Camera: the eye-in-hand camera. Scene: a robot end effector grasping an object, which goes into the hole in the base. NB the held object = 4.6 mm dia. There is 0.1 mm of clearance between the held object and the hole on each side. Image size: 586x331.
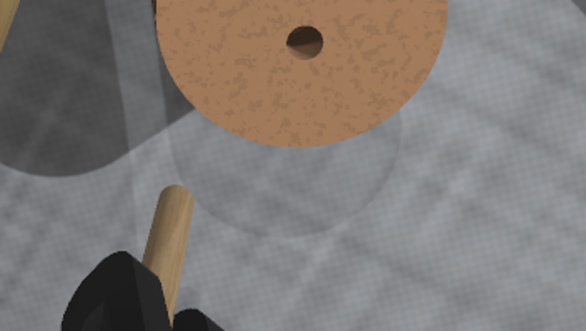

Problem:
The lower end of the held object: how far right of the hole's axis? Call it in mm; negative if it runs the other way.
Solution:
-22.4
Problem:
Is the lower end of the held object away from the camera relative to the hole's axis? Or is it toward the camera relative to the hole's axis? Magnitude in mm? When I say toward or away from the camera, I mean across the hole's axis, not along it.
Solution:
Away, 12.1 mm
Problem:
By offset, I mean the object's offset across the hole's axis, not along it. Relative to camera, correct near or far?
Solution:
Near
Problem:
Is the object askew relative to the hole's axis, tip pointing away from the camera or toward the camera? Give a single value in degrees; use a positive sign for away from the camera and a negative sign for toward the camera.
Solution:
8
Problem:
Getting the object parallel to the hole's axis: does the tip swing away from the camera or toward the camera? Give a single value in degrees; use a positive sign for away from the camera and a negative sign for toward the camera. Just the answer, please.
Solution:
-8
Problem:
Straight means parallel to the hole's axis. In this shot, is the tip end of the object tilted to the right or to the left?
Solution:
It's tilted to the right.
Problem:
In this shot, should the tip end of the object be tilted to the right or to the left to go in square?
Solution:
It should be tilted to the left.
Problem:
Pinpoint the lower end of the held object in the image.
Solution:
(176, 201)
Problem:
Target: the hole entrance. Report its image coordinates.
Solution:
(304, 42)
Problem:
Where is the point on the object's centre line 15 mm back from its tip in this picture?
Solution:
(165, 251)
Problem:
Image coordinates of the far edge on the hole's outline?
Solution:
(309, 59)
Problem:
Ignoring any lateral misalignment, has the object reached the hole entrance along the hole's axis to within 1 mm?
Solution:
No
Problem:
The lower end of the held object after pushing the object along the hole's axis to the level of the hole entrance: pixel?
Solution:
(171, 168)
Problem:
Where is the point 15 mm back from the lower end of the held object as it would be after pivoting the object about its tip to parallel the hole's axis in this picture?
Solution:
(185, 264)
